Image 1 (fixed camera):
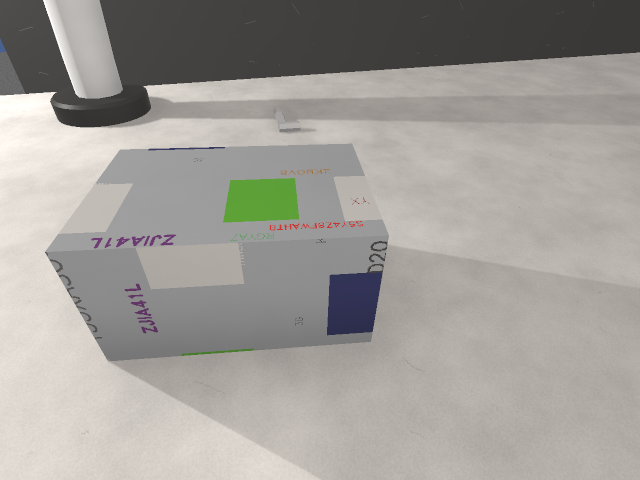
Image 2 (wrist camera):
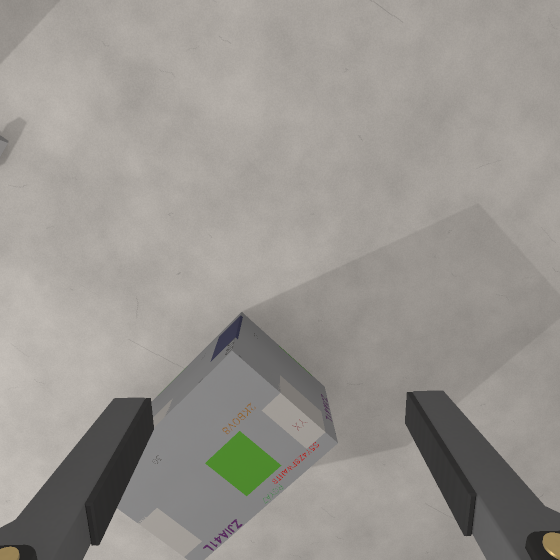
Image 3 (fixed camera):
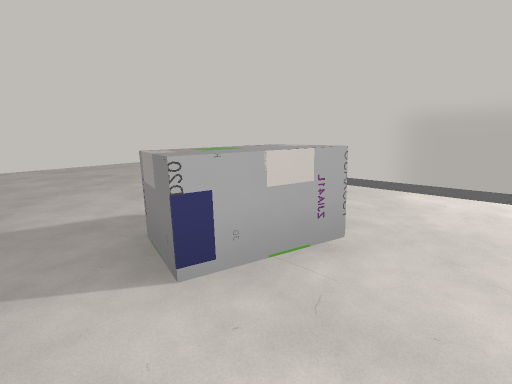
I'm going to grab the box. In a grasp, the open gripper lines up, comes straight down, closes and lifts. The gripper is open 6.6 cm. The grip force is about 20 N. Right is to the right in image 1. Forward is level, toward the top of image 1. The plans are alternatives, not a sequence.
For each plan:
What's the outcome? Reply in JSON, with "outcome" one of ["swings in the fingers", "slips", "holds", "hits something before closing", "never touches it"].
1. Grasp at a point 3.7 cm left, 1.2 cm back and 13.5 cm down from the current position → {"outcome": "slips"}
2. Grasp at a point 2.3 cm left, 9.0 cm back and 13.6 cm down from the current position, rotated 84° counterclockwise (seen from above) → {"outcome": "never touches it"}
